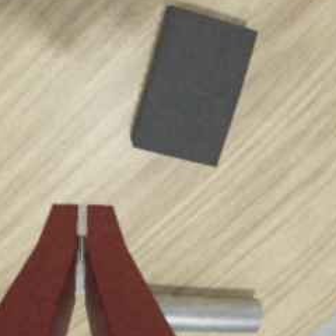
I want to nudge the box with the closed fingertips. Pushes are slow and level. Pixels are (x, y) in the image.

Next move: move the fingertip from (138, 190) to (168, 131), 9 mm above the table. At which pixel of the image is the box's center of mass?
(192, 86)

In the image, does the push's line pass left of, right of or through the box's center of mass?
Through it

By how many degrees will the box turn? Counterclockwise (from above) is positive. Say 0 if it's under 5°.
0
